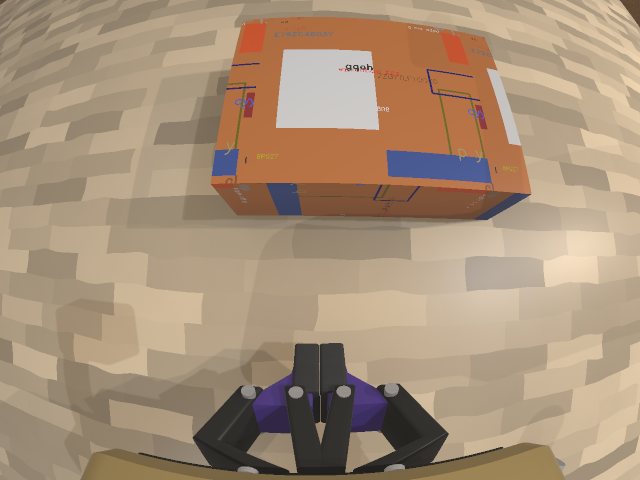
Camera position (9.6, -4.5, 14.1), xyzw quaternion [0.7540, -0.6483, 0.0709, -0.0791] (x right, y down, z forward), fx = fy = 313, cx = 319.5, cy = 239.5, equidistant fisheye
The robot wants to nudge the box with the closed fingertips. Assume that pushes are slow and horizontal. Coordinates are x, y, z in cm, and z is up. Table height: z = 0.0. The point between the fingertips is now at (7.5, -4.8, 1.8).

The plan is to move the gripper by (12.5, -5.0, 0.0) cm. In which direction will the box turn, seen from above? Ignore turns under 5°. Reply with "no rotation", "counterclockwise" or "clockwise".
counterclockwise
